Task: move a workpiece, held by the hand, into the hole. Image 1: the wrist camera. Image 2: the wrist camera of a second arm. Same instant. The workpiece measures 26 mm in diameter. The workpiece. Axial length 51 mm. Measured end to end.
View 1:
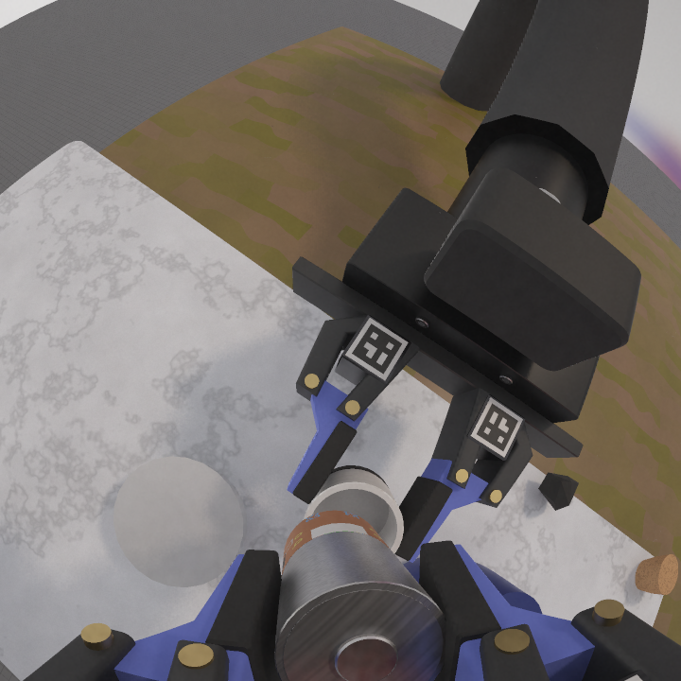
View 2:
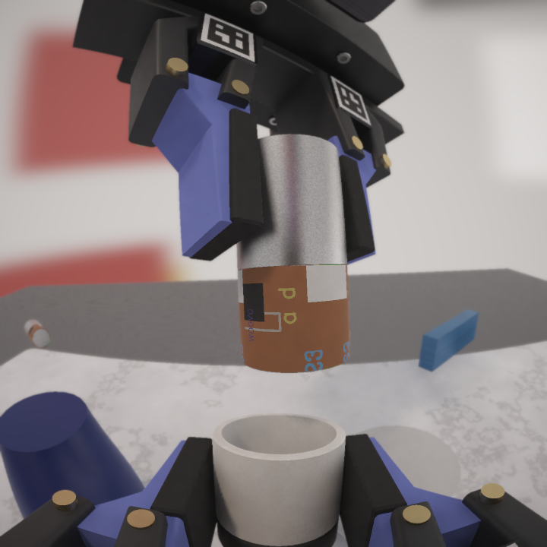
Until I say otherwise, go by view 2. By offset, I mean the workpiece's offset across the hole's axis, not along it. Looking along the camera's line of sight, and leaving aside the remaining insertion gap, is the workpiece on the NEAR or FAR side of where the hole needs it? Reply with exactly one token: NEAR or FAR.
FAR
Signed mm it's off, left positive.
-3.7 mm
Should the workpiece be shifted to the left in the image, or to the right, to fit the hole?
It should be shifted to the left.
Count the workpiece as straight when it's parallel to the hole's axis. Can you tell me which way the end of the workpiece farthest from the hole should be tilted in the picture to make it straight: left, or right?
Right
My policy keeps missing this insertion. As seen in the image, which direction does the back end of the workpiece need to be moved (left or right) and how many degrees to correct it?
Right, 3 degrees
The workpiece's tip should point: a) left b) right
a
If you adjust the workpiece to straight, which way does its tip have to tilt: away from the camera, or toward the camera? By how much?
Toward the camera, 7 degrees
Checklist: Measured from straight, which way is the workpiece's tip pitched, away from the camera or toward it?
The tip is pitched 7° away from the camera.
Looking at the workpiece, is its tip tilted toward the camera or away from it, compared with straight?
away
